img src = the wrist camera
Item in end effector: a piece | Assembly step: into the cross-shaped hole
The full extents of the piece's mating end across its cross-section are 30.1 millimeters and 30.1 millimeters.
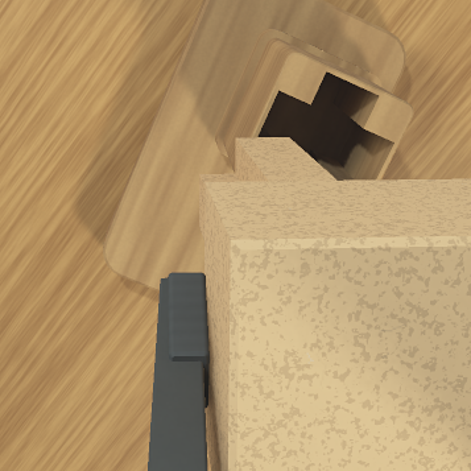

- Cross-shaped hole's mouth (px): [324, 143]
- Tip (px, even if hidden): [260, 198]
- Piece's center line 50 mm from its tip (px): [293, 248]
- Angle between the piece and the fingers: 24 degrees
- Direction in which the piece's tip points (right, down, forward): [-0.08, -0.32, 0.95]
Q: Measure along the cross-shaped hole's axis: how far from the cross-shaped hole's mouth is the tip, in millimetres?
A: Unclear when looking along the axis: roughly 0 to 18 mm. A look from the side would help.
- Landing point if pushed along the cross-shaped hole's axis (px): [258, 194]
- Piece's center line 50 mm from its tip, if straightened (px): [284, 254]
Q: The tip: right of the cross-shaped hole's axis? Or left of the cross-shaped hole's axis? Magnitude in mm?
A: Left, 16.0 mm
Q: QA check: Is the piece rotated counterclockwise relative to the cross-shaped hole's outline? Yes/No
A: Yes
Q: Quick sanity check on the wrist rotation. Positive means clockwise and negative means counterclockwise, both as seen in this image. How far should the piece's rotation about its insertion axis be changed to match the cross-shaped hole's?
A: 24°
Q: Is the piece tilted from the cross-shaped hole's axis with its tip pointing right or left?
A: Left
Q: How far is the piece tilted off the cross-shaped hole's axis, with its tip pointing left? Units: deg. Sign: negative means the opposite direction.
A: 2
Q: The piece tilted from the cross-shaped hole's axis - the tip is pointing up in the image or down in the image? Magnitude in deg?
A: Down, 1 degree
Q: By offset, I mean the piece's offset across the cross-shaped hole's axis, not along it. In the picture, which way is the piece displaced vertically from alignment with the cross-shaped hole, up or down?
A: Down
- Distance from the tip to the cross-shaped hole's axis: 20.3 mm
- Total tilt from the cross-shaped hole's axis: 2 degrees
